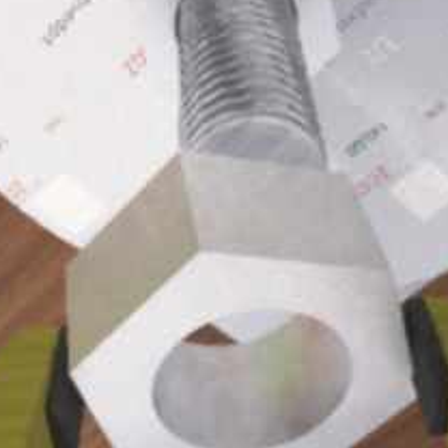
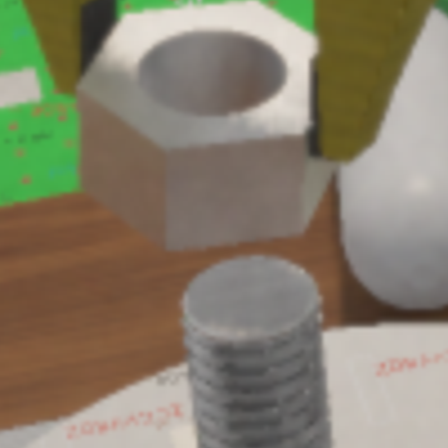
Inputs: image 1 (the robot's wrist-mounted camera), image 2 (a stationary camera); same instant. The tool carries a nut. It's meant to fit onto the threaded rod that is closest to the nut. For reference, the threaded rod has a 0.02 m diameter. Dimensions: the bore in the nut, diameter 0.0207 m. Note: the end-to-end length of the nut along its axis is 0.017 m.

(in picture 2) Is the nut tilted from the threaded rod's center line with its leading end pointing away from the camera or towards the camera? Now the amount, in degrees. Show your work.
Leading end at [212, 172]
10 mm back along its center line: [212, 113]
If it were straight, that would be at [205, 111]
The difference has a component of 2.5 px towards the camera
At about 3.94 px/mm, that's 2.5 / 3.94 = 0.6 mm
Its tail end leans asin(0.6 / 10) = 3° that way, so its leading end points away from the camera
Answer: 3° away
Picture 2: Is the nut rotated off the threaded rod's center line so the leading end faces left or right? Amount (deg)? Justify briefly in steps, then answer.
Leading end at [212, 172]
10 mm back along its center line: [212, 113]
If it were straight, that would be at [205, 111]
The difference has a component of 6.4 px right
At about 7.32 px/mm, that's 6.4 / 7.32 = 0.9 mm
Its tail end leans asin(0.9 / 10) = 5° that way, so its leading end points left
Answer: 5° left
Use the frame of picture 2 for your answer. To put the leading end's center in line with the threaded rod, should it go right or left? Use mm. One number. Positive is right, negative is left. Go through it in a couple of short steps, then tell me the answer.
Leading end at [212, 172], threaded rod at [249, 294]
Gap along the axis ≈ 19.2 mm
Pushed straight on, it lands at [224, 286]
Its miss has a component of 24.3 px left
Scale that way ≈ 7.08 px/mm
Offset = 24.3 / 7.08 = 3.4 mm
Answer: 3.4
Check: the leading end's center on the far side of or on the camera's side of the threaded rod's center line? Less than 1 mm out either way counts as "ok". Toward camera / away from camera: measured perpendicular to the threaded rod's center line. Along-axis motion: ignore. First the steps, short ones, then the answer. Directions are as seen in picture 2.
Picture 2: leading end at [212, 172], threaded rod at [249, 294]
Picture 1: leading end at [227, 280], threaded rod at [254, 184]
Let g be the gap along the axis, d the offset away from picture 2's camera, and s the offset to the right in picture 2
s ≈ -3.4 mm
In picture 2 it looks 17.0 mm out along the axis: 0.8 g + 0.59 d = 17.0
In picture 1 it looks 10.4 mm out along the axis: 0.56 g - 0.71 d - 0.43 s = 10.4
Solving: g = 19.3 mm, d = 2.6 mm
Answer: far side
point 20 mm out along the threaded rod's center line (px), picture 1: [265, 283]
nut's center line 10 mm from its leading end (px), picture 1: [241, 339]
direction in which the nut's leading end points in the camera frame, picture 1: [-0.15, -0.68, 0.72]
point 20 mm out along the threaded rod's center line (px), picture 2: [237, 175]
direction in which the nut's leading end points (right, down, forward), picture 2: [-0.02, 0.88, 0.47]
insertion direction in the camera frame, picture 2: [0.07, 0.91, 0.42]
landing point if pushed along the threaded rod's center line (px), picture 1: [221, 185]
